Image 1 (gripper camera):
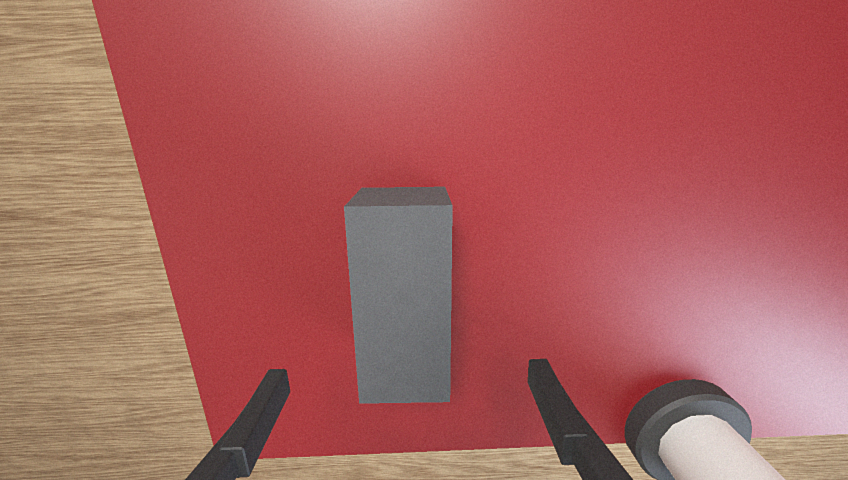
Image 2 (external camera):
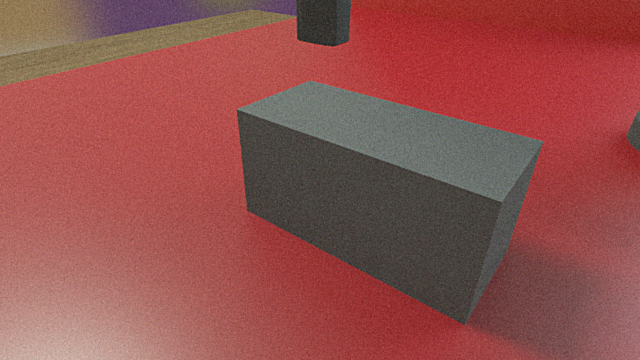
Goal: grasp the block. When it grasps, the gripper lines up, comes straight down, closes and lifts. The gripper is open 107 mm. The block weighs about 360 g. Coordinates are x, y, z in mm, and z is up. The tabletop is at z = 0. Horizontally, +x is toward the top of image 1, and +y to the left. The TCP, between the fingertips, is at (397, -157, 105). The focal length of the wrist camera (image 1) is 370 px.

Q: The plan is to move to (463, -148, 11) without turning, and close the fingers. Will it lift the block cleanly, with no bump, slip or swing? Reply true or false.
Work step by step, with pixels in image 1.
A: Open fingertips: (314, 196) and (482, 189)
Their height above the table: 11 mm
Way in: clear.
The fingers overlap it by 48 mm from their tips.
Width at the pads: 55 mm
Once gripped, the pads press on it head-on.
Weight: about 360 g
Center of mass: (404, 290), 60 mm horizontally from the middle of where it's gripped
The pads can hold that.
Answer: true

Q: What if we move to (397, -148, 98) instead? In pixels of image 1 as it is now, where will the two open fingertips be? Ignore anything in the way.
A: (274, 371) and (504, 362)

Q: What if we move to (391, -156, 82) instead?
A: (303, 361) and (512, 353)
